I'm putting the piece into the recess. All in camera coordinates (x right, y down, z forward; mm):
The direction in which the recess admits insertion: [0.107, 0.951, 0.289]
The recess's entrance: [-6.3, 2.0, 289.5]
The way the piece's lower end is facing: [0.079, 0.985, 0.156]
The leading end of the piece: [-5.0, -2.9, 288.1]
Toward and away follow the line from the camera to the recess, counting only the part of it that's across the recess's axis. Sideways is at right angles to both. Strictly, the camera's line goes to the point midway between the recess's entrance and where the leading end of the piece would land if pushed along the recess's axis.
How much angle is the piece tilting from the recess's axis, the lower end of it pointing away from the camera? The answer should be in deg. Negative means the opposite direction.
-8

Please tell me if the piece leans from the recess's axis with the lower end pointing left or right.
Left

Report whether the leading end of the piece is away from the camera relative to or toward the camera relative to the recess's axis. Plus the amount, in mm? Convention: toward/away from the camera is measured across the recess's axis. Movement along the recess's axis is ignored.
0.0 mm

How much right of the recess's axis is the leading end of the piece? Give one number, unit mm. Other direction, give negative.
1.8
